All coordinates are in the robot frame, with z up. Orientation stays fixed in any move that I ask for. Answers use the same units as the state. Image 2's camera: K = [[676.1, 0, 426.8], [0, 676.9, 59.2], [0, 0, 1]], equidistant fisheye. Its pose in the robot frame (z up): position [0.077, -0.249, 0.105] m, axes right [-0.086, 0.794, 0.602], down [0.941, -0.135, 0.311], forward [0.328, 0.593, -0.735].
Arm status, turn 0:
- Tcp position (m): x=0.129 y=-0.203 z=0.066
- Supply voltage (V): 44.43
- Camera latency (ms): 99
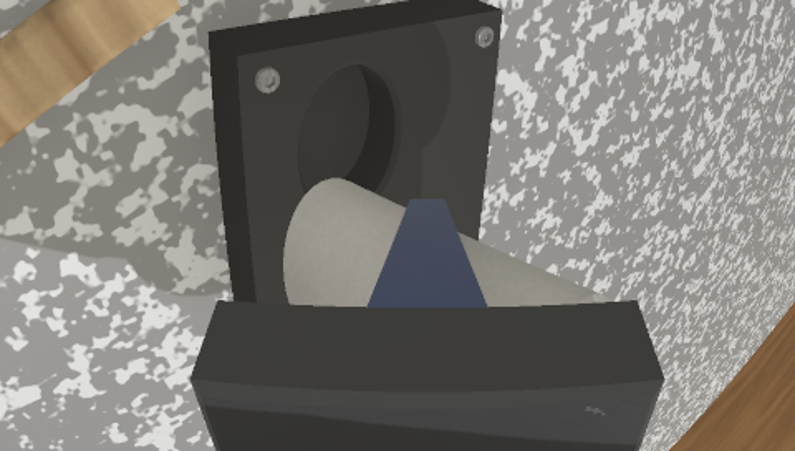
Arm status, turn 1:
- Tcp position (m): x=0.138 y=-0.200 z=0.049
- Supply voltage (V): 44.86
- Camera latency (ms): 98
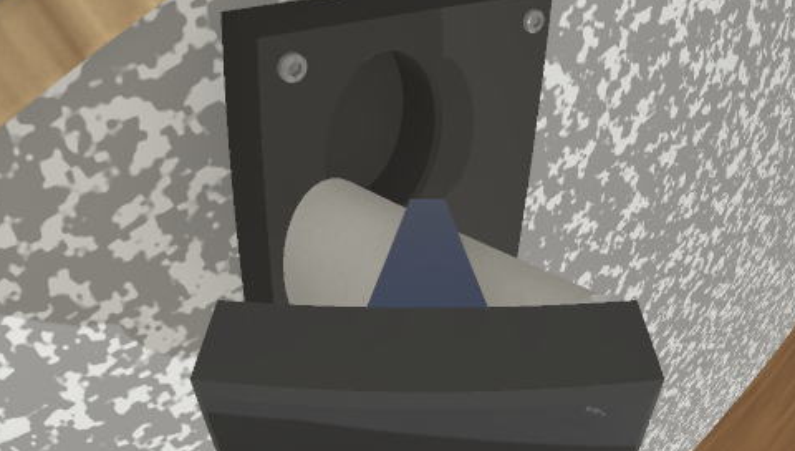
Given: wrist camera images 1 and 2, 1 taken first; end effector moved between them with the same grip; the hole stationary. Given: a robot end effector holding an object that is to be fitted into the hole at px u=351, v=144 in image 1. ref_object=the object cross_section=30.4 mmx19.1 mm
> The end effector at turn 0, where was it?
x=0.129 y=-0.203 z=0.066

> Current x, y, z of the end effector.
x=0.138 y=-0.200 z=0.049
